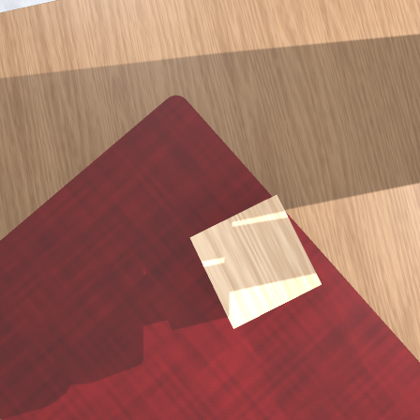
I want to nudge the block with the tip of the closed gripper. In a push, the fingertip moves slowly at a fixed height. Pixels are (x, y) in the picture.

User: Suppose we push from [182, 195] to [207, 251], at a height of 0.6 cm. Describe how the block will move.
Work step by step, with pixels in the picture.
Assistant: In the picture, it goes mostly down.
The center of mass is at [256, 258].
The push's line passes left of the center of mass.
Pushing down, left of the center of mass, turns it counterclockwise.
Answer: It slides, and turns counterclockwise by about 30° (seen from above).
